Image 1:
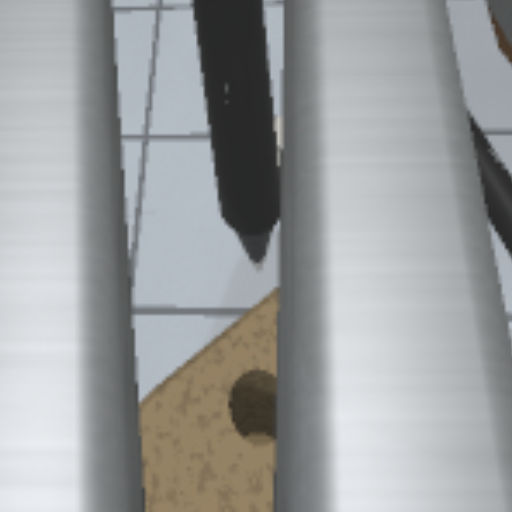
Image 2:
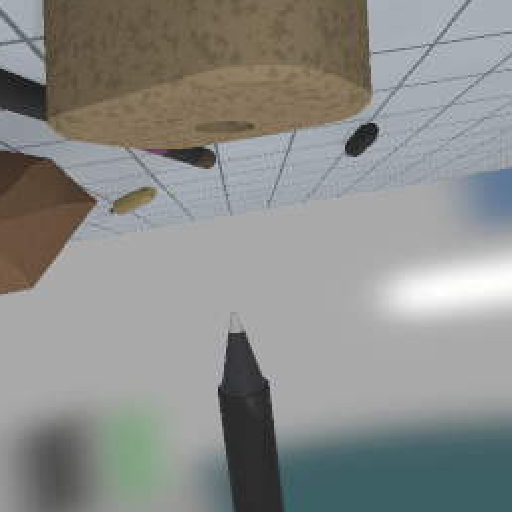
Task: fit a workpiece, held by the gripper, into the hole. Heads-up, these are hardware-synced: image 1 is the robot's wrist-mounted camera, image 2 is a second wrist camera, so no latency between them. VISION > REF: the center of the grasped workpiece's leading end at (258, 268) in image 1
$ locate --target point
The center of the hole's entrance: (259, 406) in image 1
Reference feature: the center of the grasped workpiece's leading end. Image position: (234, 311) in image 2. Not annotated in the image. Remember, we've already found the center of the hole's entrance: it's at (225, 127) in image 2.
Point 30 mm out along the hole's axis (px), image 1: (258, 305)
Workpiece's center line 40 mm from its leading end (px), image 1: (234, 59)
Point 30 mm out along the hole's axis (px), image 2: (233, 310)
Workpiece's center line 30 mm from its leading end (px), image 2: (254, 475)
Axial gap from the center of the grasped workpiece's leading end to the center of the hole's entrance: 31 mm
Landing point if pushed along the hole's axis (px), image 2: (225, 132)
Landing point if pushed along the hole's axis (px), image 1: (259, 373)

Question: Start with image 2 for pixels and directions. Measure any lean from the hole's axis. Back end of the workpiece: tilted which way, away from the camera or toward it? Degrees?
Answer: Away from the camera, 7°

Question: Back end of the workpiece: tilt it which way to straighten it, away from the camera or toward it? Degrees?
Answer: Toward the camera, 7°

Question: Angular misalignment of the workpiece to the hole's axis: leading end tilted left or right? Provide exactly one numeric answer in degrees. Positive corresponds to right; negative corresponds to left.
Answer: -4

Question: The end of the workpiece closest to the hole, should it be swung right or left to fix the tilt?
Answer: It should be swung right.

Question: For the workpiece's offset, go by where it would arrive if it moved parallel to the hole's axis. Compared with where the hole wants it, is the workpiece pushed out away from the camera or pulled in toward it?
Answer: Pushed out

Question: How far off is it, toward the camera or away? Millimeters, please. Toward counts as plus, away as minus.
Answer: -4 mm

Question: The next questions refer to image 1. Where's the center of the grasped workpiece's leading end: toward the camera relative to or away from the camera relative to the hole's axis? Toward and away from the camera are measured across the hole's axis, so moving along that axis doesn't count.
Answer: Away

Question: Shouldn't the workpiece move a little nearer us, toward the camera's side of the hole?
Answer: Yes

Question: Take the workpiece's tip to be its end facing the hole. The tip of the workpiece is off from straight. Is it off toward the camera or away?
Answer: toward

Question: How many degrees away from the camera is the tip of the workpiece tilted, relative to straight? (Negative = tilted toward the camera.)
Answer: -7°
